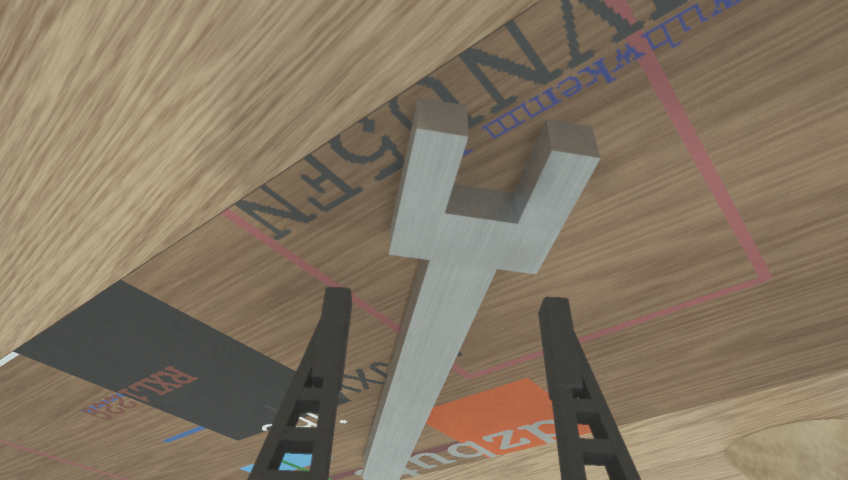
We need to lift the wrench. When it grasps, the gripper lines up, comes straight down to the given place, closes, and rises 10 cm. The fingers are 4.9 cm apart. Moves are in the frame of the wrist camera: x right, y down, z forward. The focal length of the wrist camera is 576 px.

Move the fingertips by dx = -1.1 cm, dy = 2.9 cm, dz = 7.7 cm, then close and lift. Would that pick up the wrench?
Yes

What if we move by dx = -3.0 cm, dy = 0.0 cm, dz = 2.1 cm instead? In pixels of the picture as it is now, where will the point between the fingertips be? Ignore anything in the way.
(342, 292)

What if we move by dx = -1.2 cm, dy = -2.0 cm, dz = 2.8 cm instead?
(404, 227)

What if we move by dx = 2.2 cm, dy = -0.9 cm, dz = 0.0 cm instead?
(532, 265)
